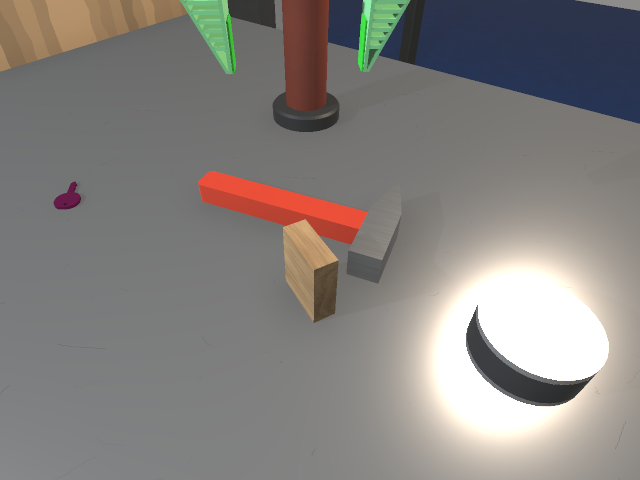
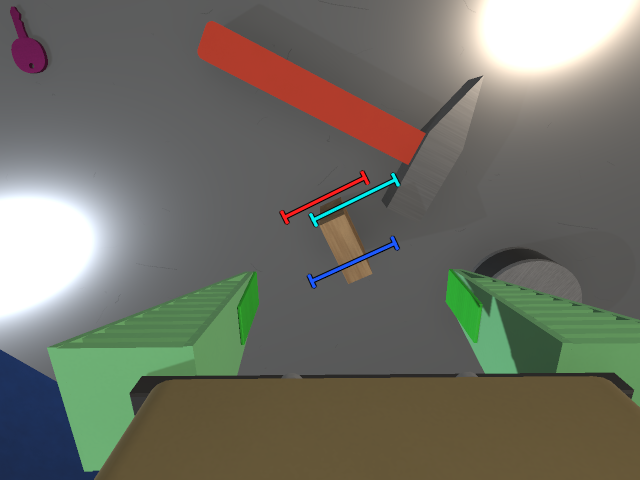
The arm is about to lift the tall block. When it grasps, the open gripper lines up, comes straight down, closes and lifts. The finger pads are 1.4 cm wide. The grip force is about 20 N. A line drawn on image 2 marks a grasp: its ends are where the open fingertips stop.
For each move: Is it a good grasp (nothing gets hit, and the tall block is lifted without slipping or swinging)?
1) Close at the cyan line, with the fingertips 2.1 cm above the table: No
